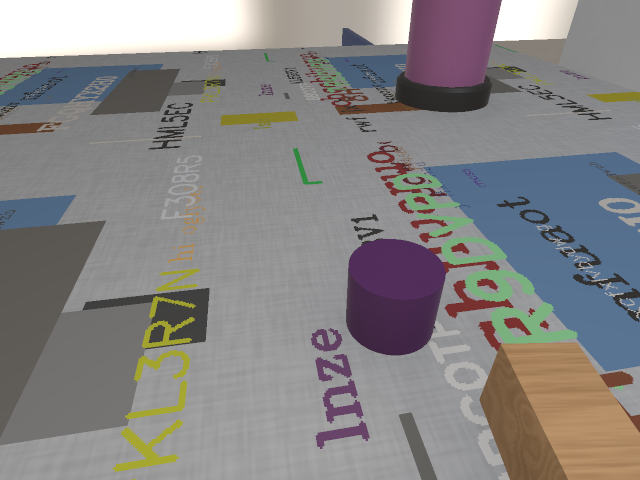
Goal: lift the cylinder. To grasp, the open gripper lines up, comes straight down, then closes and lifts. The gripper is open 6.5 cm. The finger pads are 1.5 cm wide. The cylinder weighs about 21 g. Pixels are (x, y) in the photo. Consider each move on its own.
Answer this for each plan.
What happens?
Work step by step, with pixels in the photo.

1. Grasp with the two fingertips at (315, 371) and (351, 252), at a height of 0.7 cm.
Way in: clear.
The fingers overlap it by 2.0 cm from their tips.
They only catch its edge, so the first finger pushes it aside.
Answer: A finger catches its edge, and pushes it aside.

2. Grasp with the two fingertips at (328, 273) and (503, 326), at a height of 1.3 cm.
Way in: clear.
The fingers overlap it by 1.4 cm from their tips.
Width at the pads: 3.3 cm
Once gripped, the pads press on it head-on.
Weight: about 21 g
Center of mass: (392, 294), 0.2 cm horizontally from the middle of where it's gripped
The pads can hold that.
Answer: It's held firmly, and lifts cleanly.

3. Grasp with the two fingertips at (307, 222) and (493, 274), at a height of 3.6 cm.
Way in: clear.
Between the pads: nothing. They close 0.9 cm short of it.
Answer: The fingers miss it, and close on air.
